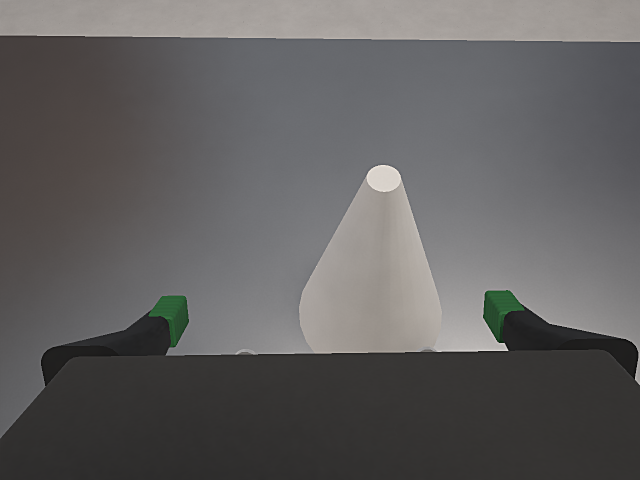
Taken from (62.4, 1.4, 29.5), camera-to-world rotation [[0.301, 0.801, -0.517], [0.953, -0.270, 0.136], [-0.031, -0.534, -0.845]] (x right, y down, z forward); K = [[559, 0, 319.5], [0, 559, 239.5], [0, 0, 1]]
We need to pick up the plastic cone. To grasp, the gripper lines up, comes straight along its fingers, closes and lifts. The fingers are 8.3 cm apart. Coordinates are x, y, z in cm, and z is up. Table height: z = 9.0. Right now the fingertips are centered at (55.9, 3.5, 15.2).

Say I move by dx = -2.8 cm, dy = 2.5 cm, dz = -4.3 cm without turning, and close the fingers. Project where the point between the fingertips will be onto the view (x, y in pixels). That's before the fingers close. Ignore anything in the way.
(376, 274)

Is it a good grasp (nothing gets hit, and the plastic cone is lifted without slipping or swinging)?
Yes.

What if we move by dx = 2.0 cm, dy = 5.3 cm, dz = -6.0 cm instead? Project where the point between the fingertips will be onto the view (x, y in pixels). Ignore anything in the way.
(489, 384)
